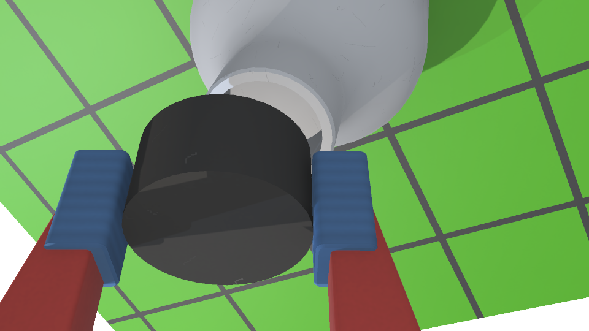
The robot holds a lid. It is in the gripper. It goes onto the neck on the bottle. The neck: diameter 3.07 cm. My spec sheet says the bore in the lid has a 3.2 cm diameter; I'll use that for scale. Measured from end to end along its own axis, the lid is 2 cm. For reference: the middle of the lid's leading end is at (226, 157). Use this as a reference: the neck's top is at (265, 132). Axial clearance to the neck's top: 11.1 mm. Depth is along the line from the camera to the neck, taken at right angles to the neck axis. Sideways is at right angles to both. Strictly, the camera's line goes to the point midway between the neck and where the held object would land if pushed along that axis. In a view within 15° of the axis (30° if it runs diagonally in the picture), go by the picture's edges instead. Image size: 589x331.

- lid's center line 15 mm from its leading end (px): (220, 215)
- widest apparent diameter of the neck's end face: 134 px
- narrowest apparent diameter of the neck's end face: 111 px
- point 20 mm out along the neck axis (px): (242, 185)
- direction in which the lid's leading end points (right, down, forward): [0.00, -0.73, 0.68]
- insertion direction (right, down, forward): [0.19, -0.56, 0.81]
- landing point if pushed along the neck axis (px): (240, 130)
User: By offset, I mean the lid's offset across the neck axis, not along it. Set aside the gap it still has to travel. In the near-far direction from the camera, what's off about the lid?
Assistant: It's too far from the camera.
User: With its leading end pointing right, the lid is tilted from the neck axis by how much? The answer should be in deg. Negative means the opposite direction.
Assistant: -15
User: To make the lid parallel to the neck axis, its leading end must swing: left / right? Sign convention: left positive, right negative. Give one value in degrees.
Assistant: -15
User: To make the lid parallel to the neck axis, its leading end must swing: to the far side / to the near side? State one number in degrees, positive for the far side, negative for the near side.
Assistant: +8
